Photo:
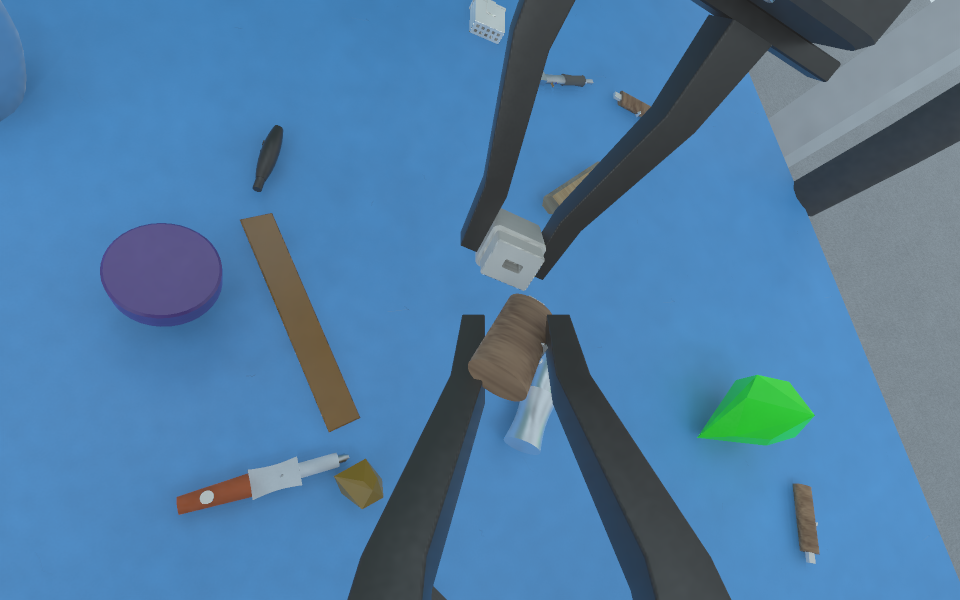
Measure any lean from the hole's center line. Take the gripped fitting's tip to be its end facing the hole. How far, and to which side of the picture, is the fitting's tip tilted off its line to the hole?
15° to the right
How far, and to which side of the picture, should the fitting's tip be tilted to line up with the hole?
15° to the left
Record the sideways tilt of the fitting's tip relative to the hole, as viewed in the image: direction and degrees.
Right, 15°
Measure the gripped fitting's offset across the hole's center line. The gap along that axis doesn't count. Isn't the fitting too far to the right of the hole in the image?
Yes
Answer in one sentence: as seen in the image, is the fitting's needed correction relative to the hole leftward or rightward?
Its needed correction is leftward.
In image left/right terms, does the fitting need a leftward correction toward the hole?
Yes
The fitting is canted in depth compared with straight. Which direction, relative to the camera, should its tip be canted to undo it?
Toward the camera
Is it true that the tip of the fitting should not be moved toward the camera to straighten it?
No
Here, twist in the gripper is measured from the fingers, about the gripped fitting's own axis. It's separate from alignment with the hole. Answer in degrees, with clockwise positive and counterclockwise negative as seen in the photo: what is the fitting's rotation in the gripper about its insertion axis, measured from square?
+28°
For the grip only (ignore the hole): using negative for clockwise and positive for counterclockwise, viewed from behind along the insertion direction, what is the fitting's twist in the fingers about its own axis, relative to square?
-28°
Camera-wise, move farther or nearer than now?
Nearer
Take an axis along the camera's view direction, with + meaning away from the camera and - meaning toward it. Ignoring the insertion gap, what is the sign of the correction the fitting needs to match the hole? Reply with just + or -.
-
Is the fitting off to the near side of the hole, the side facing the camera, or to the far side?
far
